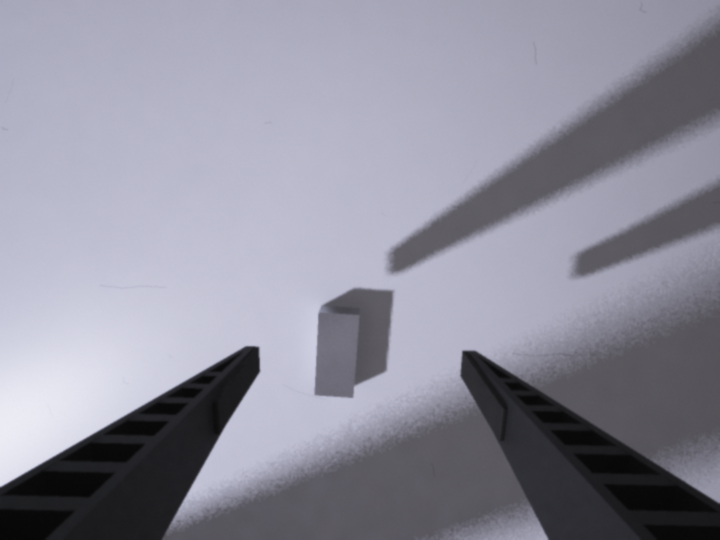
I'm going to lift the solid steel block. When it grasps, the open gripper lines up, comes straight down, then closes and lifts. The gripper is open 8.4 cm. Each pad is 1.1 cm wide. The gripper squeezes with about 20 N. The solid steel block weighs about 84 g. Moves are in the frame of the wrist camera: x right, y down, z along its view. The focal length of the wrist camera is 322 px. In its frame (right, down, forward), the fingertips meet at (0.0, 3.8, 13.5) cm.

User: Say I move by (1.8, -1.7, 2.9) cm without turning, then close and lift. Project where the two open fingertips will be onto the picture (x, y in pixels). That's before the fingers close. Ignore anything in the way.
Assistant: (312, 309) and (477, 312)

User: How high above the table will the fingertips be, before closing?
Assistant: 0.8 cm

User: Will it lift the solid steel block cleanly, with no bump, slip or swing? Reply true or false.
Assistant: false

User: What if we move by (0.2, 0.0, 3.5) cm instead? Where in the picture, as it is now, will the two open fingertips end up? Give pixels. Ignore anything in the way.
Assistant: (283, 340) and (442, 343)

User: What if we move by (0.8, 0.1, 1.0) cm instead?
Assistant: (285, 354) and (471, 358)

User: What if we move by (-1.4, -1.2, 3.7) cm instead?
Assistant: (254, 317) and (412, 320)

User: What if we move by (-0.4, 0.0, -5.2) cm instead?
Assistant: (181, 415) and (509, 422)

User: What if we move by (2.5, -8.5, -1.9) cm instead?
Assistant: (313, 136) and (547, 140)

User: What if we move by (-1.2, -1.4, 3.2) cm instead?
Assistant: (256, 314) and (417, 317)
